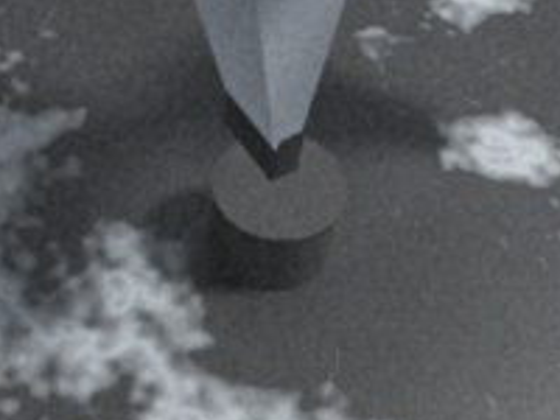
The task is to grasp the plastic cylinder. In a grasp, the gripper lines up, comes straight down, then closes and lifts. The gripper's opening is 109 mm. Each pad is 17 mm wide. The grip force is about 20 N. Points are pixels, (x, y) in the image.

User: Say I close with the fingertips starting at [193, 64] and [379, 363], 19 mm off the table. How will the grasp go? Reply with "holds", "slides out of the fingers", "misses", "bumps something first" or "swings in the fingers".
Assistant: holds
